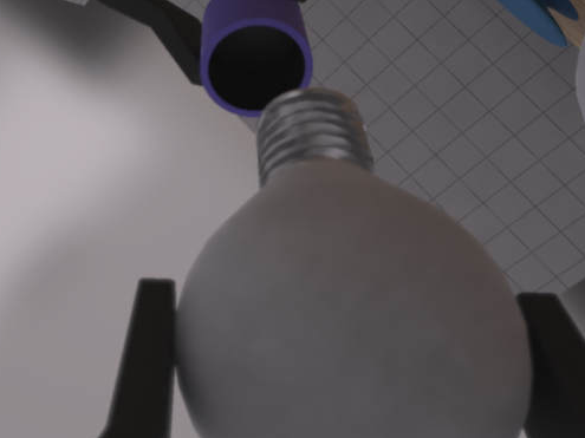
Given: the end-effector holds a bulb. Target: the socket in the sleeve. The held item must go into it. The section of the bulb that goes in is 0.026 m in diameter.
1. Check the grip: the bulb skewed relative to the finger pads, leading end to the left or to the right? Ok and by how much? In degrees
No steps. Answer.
0 deg
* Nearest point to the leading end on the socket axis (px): (261, 122)
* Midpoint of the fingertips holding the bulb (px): (336, 320)
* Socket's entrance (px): (256, 69)
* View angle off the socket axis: 28 deg
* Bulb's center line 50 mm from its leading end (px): (333, 297)
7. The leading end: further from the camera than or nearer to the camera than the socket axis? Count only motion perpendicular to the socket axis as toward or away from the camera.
Further
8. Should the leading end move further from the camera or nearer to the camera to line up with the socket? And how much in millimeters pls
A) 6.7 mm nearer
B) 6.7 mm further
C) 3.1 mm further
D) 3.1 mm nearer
D
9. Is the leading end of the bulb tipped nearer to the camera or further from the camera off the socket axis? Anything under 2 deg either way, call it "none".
Nearer
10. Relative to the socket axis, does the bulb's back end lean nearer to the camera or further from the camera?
Further
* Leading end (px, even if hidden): (308, 126)
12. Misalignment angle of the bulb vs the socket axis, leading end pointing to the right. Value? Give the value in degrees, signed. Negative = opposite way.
+2
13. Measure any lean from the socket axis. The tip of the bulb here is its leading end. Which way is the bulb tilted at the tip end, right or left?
Right
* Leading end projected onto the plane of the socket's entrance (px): (297, 73)
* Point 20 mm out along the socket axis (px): (259, 106)
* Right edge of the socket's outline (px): (305, 61)
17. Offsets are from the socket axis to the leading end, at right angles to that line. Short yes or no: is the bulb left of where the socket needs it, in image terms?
No
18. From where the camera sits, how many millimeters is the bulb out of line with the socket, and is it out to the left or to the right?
11.0 mm, to the right
